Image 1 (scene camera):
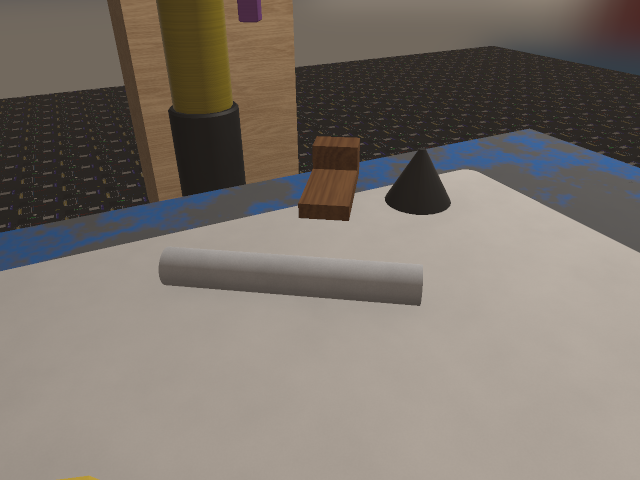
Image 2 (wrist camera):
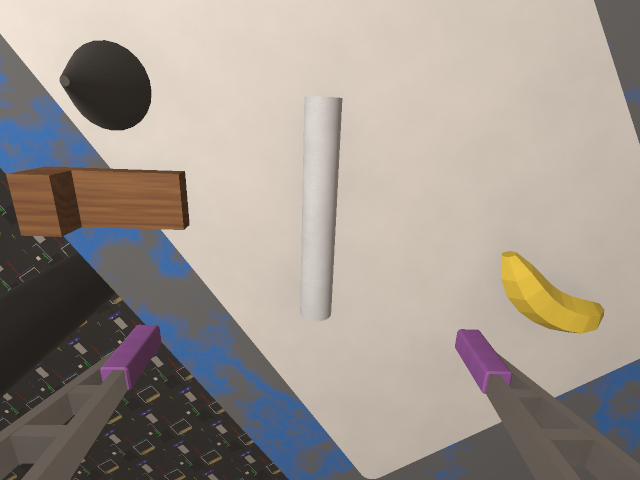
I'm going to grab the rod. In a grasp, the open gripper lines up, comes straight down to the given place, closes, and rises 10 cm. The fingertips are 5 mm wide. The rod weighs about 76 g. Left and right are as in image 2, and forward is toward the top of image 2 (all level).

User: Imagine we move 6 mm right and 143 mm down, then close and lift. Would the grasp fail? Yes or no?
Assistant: Yes
